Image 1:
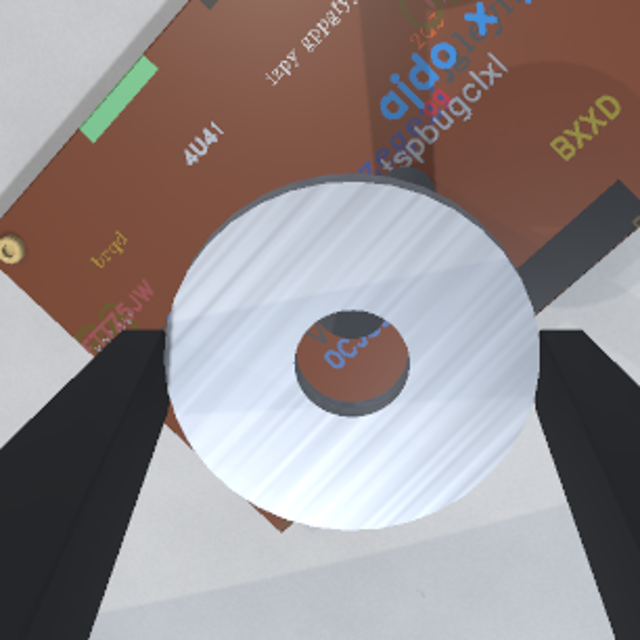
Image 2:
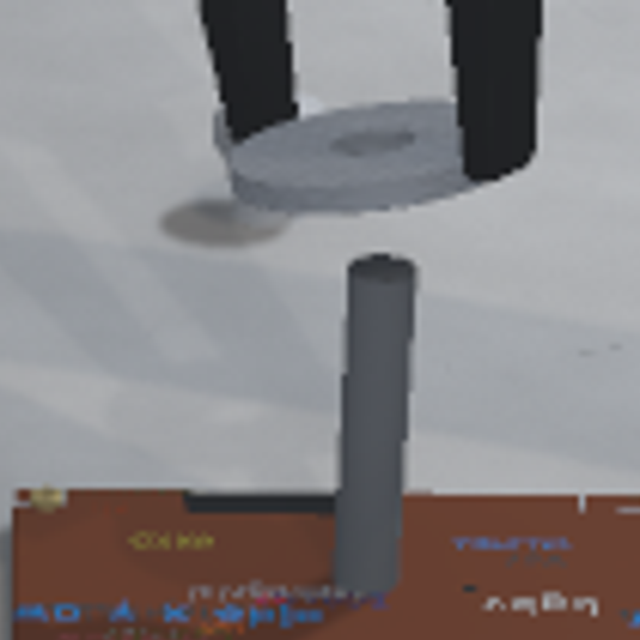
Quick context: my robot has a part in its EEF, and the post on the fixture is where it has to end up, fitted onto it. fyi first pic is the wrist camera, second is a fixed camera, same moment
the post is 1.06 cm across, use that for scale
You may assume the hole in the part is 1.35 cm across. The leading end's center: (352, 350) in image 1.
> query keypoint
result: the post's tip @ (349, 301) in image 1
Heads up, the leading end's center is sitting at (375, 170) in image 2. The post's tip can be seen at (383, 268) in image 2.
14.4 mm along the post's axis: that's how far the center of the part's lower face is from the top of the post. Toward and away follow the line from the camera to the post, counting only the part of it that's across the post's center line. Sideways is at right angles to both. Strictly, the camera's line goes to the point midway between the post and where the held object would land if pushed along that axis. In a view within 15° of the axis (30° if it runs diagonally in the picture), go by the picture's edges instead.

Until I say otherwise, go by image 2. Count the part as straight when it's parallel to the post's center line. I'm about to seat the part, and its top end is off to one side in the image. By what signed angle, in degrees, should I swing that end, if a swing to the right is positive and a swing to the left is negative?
9°
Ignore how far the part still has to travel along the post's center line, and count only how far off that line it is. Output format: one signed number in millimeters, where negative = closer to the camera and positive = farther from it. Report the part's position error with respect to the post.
2.5
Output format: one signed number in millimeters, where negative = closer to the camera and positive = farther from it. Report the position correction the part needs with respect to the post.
-2.5
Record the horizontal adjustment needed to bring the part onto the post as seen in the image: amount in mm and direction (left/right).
2.0 mm right
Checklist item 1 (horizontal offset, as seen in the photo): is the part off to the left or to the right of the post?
Left
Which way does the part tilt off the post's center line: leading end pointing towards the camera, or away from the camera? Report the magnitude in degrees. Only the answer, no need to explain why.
6° towards
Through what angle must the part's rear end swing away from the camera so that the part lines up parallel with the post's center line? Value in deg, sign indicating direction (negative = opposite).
-6
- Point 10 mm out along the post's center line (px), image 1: (333, 330)
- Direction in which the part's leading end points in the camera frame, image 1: [0.00, -0.29, 0.96]
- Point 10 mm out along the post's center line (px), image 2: (386, 205)
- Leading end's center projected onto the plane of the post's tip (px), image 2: (370, 261)
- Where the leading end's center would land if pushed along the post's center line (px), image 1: (372, 307)
